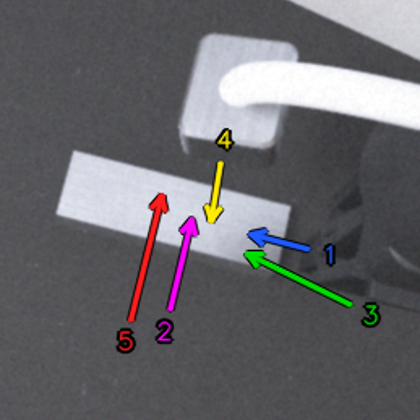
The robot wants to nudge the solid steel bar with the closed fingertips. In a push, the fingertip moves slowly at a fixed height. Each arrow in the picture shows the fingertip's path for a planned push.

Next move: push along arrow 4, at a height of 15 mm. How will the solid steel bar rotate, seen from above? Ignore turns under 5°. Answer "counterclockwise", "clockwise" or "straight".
clockwise
